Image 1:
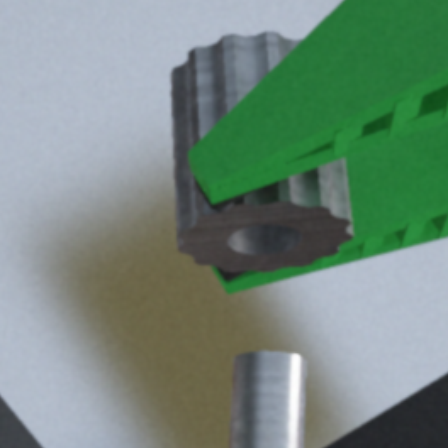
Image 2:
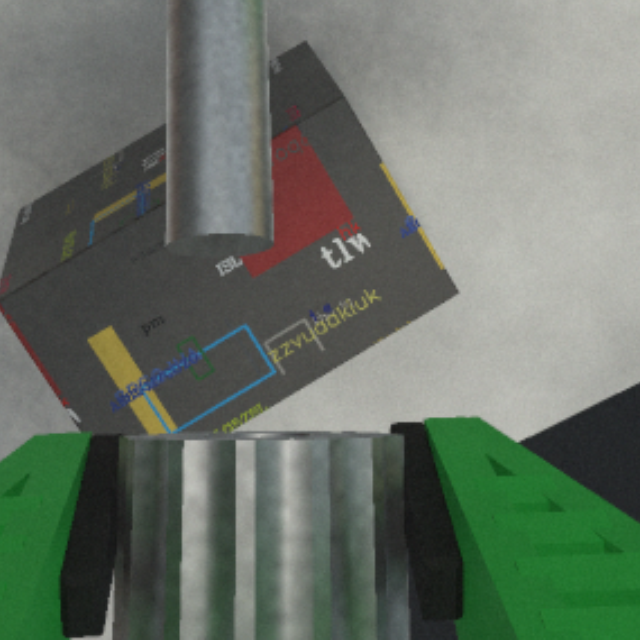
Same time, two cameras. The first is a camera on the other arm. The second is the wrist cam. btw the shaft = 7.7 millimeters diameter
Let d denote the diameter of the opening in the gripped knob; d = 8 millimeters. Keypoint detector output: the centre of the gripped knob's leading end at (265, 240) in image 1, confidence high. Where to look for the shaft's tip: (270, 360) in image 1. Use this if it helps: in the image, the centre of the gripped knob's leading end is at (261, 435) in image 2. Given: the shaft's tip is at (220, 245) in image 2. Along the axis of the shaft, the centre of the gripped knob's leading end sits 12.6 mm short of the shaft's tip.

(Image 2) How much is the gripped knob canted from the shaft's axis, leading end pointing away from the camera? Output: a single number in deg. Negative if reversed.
-6
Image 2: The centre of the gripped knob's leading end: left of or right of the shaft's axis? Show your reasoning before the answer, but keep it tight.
Leading end at (261, 435), shaft at (220, 245)
Gap along the axis ≈ 12.6 mm
Pushed straight on, it lands at (256, 247)
Its miss has a component of 36.5 px right
Scale that way ≈ 14.15 px/mm
Offset = 36.5 / 14.15 = 2.6 mm
Final answer: right
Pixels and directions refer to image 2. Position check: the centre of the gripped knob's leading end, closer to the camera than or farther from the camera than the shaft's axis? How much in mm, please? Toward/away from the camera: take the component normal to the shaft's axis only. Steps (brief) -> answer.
Image 2: leading end at (261, 435), shaft at (220, 245)
Image 1: leading end at (265, 240), shaft at (270, 360)
Let g be the gap along the axis, d the offset away from image 2's camera, and s the offset to the right in image 2
s ≈ 2.6 mm
In image 2 it looks 12.5 mm out along the axis: 0.98 g + 0.22 d = 12.5
In image 1 it looks -1.0 mm across the axis (right is positive): -1.0 d - 0.03 s = -1.0
Solving: g = 12.5 mm, d = 0.9 mm
Final answer: farther, 0.9 mm
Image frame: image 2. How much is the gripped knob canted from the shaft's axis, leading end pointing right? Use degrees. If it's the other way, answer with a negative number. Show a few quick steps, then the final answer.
Leading end at (261, 435)
10 mm back along its center line: (261, 600)
If it were straight, that would be at (266, 602)
The difference has a component of 4.5 px left
At about 15.63 px/mm, that's 4.5 / 15.63 = 0.3 mm
Its back end leans asin(0.3 / 10) = 2° that way, so its leading end points right
Final answer: 2
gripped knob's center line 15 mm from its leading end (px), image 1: (256, 116)
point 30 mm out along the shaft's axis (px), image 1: (280, 106)
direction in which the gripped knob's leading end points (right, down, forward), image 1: [0.07, 0.95, -0.32]
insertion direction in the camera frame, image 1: [-0.04, 0.96, -0.29]
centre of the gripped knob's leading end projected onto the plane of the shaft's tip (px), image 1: (260, 354)
